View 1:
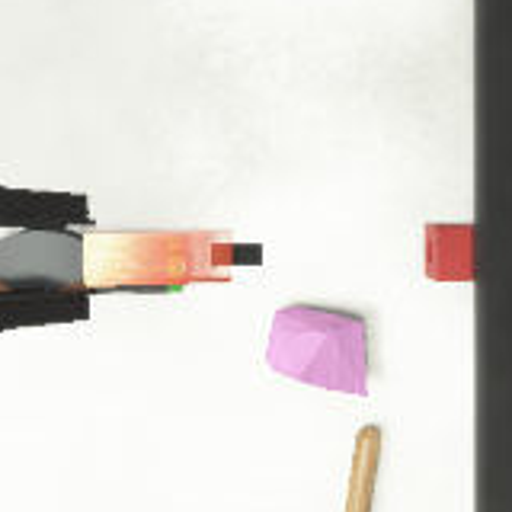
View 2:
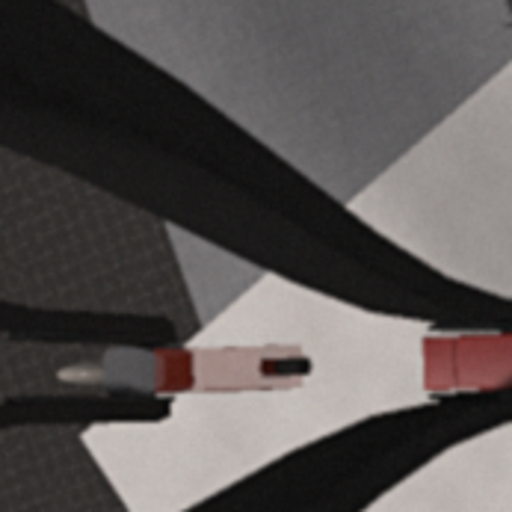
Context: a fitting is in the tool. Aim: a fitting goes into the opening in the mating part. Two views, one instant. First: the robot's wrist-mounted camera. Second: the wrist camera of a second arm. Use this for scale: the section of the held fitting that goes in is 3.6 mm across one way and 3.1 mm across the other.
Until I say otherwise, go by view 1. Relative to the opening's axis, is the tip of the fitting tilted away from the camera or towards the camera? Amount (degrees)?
0°
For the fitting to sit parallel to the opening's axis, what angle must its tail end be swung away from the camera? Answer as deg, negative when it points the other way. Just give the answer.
0
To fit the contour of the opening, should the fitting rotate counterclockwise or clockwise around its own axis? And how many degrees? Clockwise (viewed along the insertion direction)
Hard to tell from this view: somewhere between 18° clockwise and 30° counterclockwise. I'd look again from closer, or from another side.
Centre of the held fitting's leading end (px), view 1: [262, 254]
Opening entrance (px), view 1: [429, 251]
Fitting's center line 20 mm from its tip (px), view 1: [122, 256]
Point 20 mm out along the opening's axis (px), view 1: [295, 253]
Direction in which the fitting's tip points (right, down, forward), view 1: [0.99, -0.01, 0.13]
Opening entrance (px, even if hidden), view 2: [440, 362]
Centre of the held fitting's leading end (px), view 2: [305, 366]
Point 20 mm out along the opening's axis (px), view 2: [330, 365]
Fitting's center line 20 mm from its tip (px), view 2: [203, 369]
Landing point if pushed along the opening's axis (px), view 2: [440, 362]
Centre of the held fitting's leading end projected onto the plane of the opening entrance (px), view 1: [429, 251]
